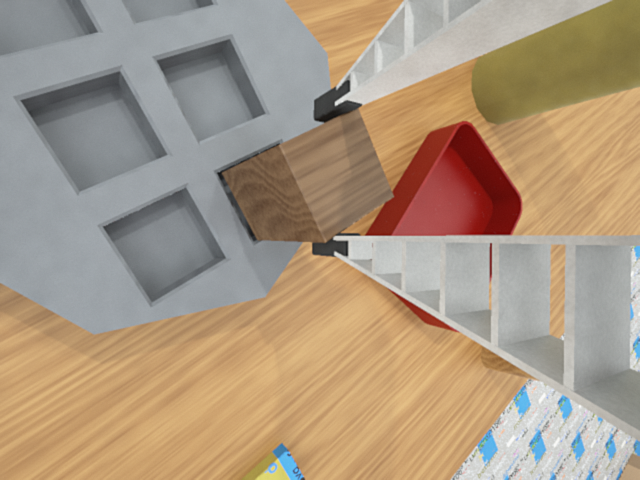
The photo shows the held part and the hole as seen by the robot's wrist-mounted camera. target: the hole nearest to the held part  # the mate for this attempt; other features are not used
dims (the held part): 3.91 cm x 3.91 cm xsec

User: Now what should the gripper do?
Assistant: It's lined up and straight, so push it straight in.

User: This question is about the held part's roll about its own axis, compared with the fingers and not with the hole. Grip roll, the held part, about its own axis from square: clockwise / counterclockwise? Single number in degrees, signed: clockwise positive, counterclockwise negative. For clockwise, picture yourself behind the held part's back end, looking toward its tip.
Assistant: -30

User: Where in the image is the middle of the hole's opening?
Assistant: (267, 191)

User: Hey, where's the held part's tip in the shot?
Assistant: (270, 191)

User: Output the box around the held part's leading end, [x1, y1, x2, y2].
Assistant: [222, 145, 311, 238]

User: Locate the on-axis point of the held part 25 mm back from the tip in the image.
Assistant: (290, 186)

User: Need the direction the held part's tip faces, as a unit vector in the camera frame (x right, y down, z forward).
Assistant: [-0.52, -0.01, 0.86]

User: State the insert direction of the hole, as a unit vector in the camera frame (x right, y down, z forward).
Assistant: [-0.52, -0.01, 0.86]

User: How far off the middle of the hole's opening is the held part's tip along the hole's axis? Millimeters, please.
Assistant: 2.9 mm

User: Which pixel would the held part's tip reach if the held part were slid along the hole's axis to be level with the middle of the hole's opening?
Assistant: (267, 191)
